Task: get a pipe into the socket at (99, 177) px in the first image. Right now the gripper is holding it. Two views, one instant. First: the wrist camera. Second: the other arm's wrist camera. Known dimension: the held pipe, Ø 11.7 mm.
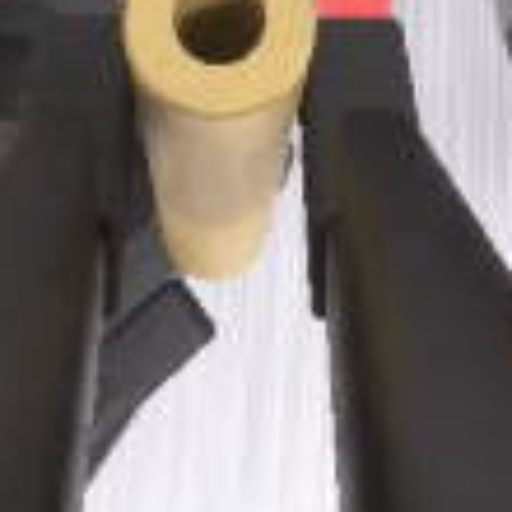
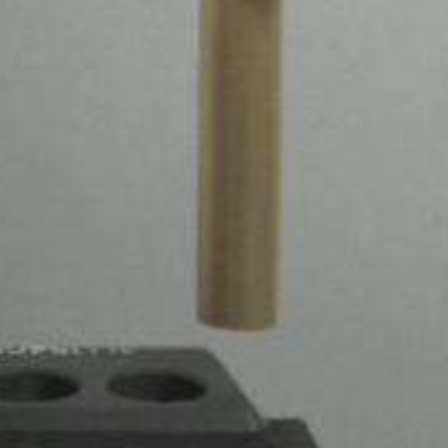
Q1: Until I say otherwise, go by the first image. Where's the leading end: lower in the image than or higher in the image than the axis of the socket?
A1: Lower
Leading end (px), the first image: (215, 222)
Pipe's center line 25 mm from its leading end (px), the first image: (216, 188)
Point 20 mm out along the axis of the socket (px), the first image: (88, 147)
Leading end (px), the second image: (237, 320)
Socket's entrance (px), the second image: (155, 384)
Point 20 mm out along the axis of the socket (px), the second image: (156, 238)
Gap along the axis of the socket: 7.0 mm
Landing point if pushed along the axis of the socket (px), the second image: (237, 368)
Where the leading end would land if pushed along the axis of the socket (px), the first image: (215, 230)
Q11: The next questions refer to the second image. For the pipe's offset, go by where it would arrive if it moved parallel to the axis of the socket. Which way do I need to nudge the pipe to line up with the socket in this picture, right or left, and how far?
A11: Left, 11.1 mm
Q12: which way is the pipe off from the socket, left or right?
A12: right
